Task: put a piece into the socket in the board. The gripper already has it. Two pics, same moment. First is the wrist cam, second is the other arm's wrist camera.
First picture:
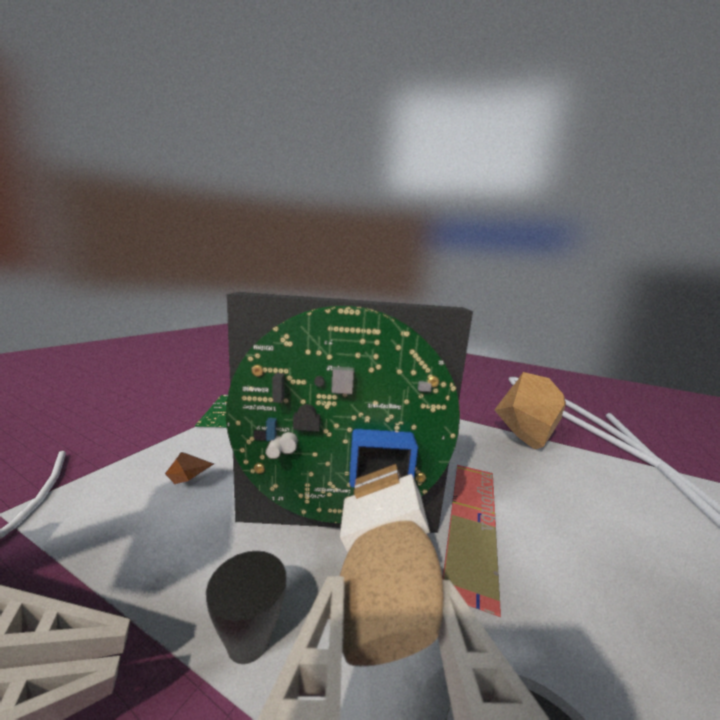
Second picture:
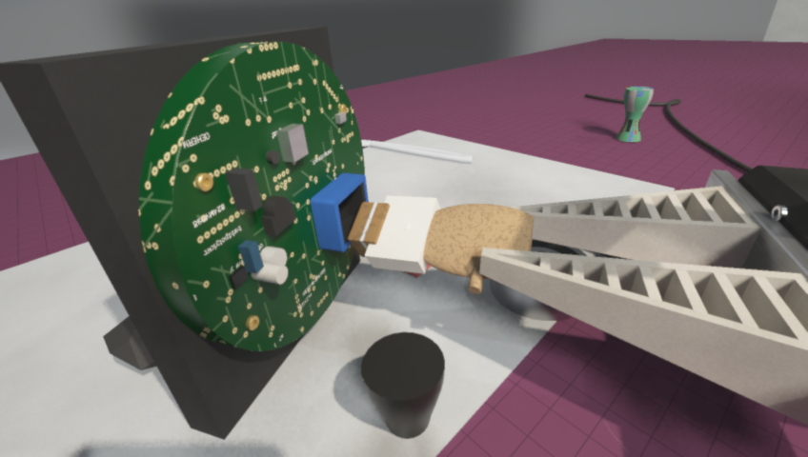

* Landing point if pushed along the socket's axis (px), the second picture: (356, 228)
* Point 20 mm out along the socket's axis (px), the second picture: (402, 217)
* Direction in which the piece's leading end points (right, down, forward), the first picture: [0.03, -0.19, 0.98]

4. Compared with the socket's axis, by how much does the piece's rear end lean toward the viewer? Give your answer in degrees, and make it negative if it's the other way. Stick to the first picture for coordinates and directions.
4.7

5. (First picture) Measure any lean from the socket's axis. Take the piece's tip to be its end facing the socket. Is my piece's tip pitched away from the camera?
Yes.
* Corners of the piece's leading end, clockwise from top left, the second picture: (362, 203), (373, 220), (360, 255), (347, 238)

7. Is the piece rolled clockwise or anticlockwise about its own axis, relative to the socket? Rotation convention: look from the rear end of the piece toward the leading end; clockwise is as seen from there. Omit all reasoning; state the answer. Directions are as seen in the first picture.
Anticlockwise
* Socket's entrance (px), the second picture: (354, 212)
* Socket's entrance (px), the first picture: (383, 465)
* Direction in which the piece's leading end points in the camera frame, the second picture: [-0.93, -0.07, 0.36]
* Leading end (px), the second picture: (361, 229)
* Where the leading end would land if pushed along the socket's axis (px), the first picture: (381, 481)

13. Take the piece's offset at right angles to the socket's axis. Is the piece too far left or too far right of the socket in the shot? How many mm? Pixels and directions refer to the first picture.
Left, 1 mm

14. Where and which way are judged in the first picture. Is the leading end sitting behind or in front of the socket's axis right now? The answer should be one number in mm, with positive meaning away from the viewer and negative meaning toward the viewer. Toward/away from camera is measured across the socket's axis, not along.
7

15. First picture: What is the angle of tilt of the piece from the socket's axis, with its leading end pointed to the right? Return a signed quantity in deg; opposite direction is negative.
1.5
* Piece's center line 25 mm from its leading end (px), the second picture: (419, 234)

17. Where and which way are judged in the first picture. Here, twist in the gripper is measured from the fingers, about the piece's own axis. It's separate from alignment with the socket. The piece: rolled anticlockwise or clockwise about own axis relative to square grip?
Anticlockwise
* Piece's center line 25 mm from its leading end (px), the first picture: (384, 525)
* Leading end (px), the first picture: (381, 484)

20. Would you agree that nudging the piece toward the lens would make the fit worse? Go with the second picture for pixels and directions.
No
